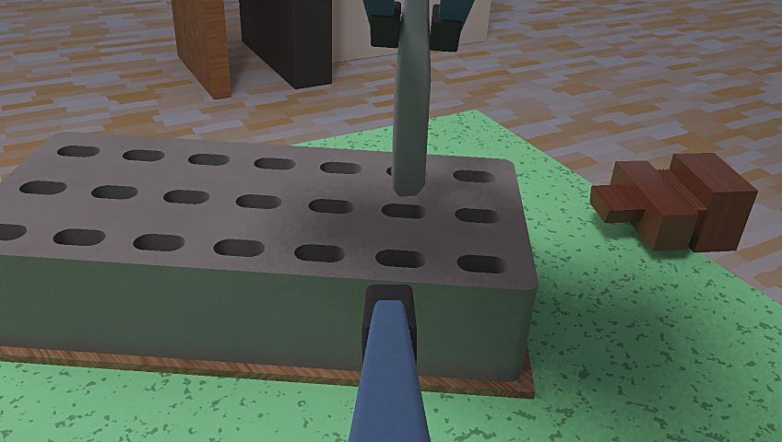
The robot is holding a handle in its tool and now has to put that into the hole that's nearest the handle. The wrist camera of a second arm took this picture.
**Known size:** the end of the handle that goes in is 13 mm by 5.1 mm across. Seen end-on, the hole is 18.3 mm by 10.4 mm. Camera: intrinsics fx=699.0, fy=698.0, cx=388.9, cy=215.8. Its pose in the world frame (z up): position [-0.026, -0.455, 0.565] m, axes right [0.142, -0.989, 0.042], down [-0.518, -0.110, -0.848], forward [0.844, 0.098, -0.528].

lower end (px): [407, 194]
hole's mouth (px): [404, 210]
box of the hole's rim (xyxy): [381, 203, 427, 218]
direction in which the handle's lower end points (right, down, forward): [-0.02, 0.86, 0.51]
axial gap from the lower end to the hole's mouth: 10.6 mm
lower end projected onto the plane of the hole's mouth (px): [406, 217]
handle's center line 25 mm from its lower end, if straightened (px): [411, 134]
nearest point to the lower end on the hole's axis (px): [405, 187]

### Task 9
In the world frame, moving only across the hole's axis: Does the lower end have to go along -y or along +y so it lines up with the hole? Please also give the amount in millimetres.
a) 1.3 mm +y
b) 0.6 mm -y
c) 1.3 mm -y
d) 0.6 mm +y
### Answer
a

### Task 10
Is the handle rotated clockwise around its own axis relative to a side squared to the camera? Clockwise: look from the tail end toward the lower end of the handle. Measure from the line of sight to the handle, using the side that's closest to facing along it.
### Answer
no

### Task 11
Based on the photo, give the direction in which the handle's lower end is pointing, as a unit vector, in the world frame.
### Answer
[-0.02, -0.02, -1.00]

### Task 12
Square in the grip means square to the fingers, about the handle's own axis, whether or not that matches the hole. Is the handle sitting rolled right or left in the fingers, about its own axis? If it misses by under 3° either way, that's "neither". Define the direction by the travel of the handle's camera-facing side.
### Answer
right

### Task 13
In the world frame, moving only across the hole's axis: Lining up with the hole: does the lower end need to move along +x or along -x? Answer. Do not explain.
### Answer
+x

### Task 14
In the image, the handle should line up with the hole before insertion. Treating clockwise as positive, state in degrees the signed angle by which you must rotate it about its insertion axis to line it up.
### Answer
+16°

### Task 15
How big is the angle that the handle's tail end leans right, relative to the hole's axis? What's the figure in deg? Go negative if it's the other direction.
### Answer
-1

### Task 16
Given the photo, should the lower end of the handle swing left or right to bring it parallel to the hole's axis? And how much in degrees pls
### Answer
1° left

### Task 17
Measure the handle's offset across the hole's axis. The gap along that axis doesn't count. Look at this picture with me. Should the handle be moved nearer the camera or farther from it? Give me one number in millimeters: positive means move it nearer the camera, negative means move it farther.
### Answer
-5.1 mm

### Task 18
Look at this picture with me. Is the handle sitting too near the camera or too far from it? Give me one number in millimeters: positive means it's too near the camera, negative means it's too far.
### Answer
+5.1 mm
